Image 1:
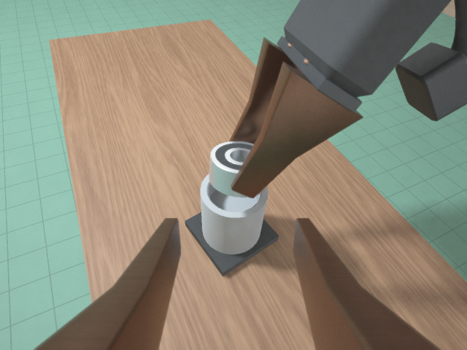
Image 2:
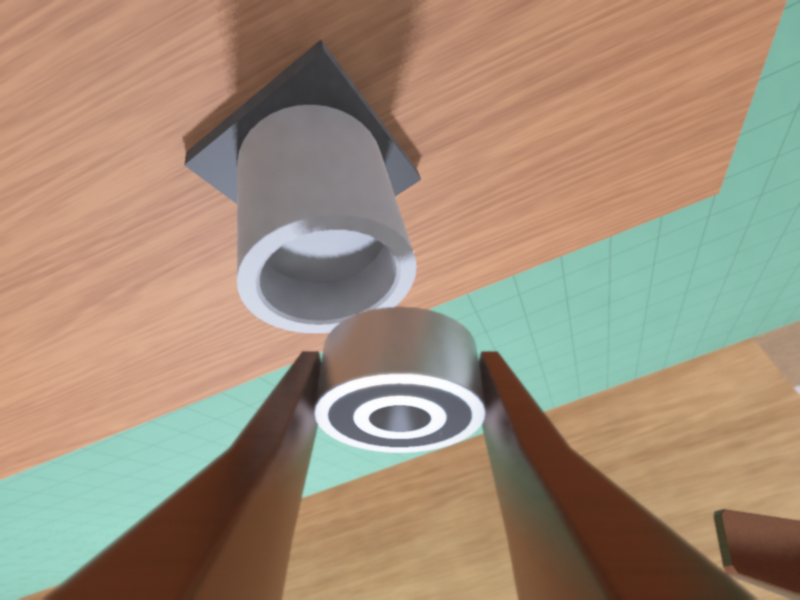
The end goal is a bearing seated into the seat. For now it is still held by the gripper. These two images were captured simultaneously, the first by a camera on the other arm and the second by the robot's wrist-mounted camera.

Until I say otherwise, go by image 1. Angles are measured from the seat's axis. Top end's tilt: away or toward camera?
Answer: away
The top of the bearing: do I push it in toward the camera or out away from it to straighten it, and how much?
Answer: In toward the camera, 13 degrees
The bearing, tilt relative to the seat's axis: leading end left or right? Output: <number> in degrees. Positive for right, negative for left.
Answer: -2
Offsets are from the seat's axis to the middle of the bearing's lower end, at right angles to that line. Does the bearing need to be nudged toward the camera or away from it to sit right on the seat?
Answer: Away from it
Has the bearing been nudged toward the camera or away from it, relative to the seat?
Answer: Toward it
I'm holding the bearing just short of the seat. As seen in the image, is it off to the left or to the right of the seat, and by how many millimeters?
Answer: To the right, 2 mm
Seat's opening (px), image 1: (234, 189)
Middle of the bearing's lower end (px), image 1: (238, 178)
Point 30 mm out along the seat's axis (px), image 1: (236, 162)
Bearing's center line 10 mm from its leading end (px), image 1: (240, 166)
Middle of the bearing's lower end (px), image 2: (399, 355)
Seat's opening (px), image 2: (330, 283)
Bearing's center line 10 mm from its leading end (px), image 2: (399, 390)
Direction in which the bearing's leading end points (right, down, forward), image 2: [0.00, -0.75, 0.66]
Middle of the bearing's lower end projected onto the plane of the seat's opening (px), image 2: (379, 273)
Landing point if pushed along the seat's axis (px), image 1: (236, 204)
